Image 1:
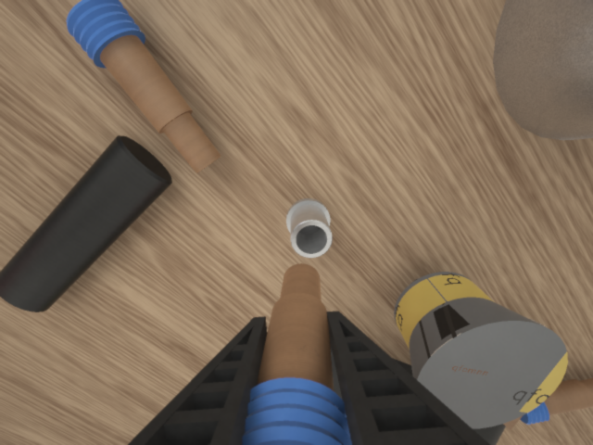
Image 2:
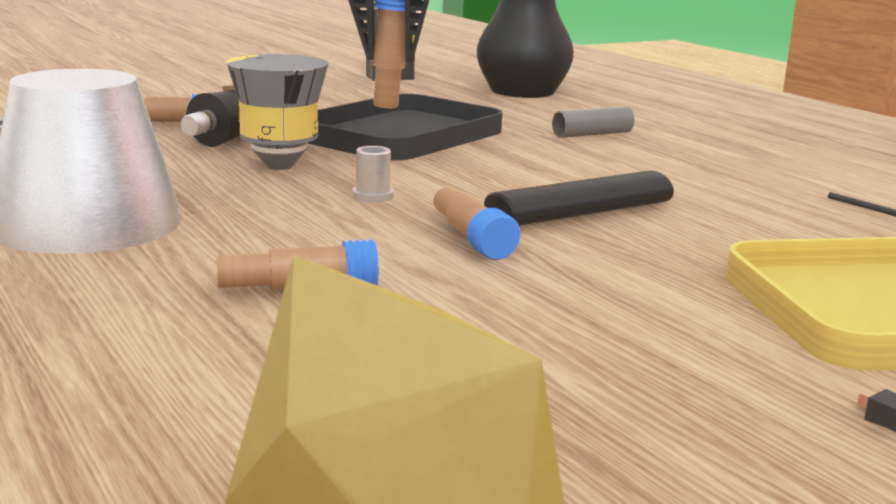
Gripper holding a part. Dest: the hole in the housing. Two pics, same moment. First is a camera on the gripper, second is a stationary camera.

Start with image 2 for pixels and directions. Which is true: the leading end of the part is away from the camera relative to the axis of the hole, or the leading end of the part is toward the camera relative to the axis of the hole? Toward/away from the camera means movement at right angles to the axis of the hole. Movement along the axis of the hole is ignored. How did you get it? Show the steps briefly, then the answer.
Image 2: leading end at (385, 105), hole at (373, 149)
Image 1: leading end at (301, 278), hole at (311, 239)
Let g be the gap along the axis, d the offset away from image 2's camera, and s the offset to the right in image 2
s ≈ 6.2 mm
In image 2 it looks 23.7 mm out along the axis: 0.97 g + 0.24 d = 23.7
In image 1 it looks 13.4 mm out along the axis: 0.43 g + 0.9 d + 0.05 s = 13.4
Solving: g = 23.6 mm, d = 3.3 mm
Answer: away

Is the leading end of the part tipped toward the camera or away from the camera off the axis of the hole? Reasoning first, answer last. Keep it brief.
If it were straight, the part would be seen about 78° from end-on
It's seen about 76° from end-on
Its rear end leans 78 - 76 = 2° toward the camera, so its leading end points away from the camera
Answer: away

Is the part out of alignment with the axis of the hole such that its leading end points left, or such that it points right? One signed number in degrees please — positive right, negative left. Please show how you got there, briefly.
Leading end at (385, 105)
50 mm back along its center line: (393, 9)
If it were straight, that would be at (387, 8)
The difference has a component of 6.5 px right
At about 1.95 px/mm, that's 6.5 / 1.95 = 3.3 mm
Its rear end leans asin(3.3 / 50) = 4° that way, so its leading end points left
Answer: -4

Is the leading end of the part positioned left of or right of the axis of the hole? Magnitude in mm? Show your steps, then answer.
Leading end at (385, 105), hole at (373, 149)
Gap along the axis ≈ 23.6 mm
Pushed straight in, it lands at (385, 148)
Its miss has a component of 11.5 px right
Scale that way ≈ 1.87 px/mm
Offset = 11.5 / 1.87 = 6.1 mm
Answer: right, 6.1 mm
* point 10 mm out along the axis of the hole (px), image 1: (313, 250)
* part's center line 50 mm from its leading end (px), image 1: (293, 411)
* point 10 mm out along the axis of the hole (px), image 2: (373, 131)
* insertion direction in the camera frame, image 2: [-0.04, 0.94, 0.33]
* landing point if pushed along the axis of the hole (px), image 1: (299, 249)
